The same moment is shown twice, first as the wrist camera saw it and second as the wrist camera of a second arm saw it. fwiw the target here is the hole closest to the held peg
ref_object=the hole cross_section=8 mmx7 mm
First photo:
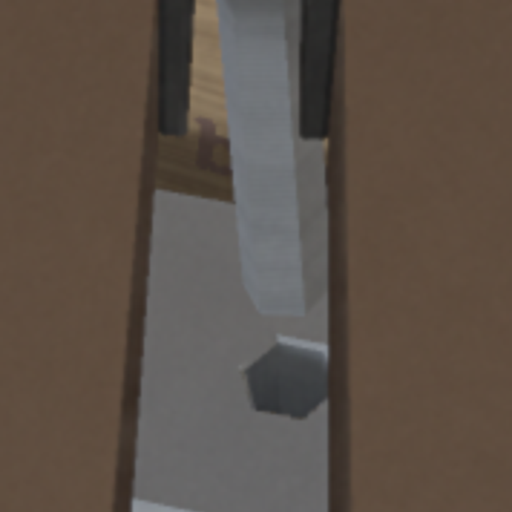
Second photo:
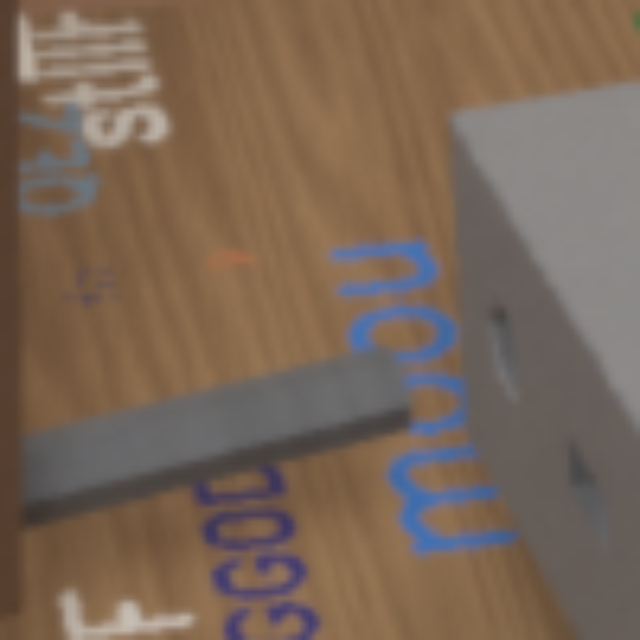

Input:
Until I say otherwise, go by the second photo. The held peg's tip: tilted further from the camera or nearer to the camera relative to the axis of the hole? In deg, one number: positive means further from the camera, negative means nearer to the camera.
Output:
+1
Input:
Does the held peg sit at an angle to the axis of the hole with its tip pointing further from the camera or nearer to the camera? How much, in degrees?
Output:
1° further
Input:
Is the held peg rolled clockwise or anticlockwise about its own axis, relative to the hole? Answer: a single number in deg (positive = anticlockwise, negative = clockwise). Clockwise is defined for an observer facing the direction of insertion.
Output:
+8
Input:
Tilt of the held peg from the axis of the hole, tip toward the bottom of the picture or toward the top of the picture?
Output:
up
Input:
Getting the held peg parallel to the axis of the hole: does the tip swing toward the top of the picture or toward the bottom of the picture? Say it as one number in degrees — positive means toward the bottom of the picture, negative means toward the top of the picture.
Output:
+3
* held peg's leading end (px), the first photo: [287, 285]
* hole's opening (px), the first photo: [290, 376]
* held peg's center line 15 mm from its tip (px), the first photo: [276, 149]
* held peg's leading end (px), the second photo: [399, 387]
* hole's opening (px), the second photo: [504, 349]
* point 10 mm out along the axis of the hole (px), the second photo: [392, 370]
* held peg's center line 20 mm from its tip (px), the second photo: [175, 444]
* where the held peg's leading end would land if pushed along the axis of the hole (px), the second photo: [506, 366]
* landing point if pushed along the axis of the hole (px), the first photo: [288, 361]
